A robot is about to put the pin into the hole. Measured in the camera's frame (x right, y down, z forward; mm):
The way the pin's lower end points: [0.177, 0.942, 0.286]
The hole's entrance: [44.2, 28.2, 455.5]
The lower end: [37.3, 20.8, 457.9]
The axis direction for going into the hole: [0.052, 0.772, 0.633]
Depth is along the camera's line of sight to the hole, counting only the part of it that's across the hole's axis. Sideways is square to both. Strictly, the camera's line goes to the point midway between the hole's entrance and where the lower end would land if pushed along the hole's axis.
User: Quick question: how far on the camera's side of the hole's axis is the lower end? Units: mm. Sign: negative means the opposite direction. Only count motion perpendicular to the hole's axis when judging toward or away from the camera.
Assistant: -6.0

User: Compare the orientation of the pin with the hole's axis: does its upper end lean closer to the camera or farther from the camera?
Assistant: farther

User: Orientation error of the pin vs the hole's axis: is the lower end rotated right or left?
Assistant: right

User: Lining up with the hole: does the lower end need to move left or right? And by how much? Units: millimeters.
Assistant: right, 7.1 mm
